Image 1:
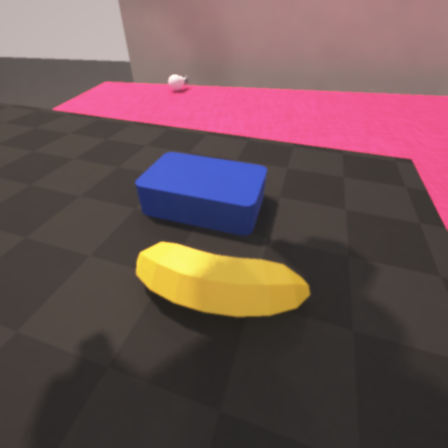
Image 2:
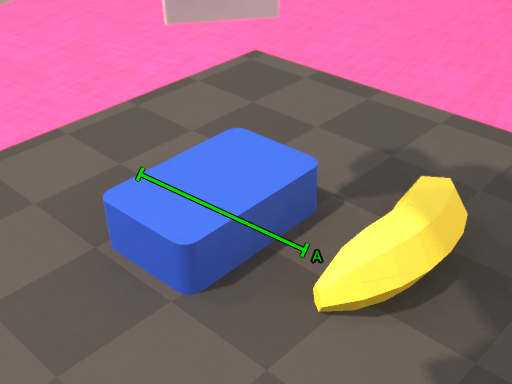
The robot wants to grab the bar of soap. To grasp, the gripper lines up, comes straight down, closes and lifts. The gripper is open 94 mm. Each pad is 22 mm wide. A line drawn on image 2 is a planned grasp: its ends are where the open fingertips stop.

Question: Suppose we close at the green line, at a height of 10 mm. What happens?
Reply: It's held firmly, and lifts cleanly.

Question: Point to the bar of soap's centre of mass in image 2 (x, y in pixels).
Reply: (215, 202)
